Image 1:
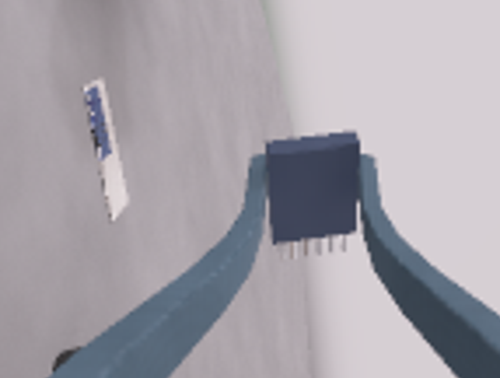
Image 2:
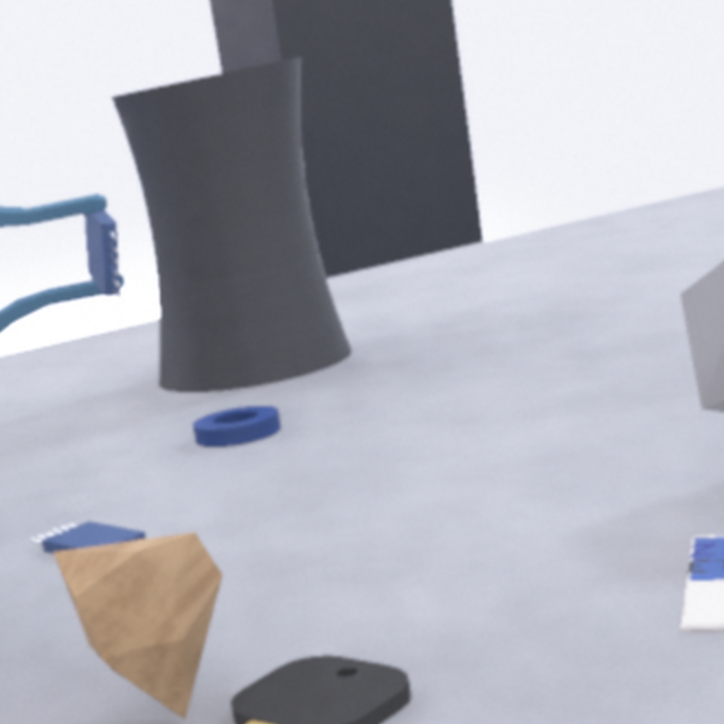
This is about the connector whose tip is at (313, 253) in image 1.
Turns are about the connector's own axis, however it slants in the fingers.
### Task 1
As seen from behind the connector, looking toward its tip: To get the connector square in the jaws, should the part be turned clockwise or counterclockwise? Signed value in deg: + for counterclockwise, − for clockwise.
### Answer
-9.7
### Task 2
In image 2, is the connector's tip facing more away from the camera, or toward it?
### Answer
Toward
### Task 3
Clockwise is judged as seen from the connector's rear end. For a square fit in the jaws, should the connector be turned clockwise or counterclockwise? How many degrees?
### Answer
Clockwise, 9.7 degrees
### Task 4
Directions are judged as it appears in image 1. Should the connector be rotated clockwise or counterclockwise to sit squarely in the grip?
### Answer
Clockwise
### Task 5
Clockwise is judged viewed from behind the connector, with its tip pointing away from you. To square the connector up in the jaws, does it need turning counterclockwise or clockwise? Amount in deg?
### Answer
Clockwise, 9.7 degrees
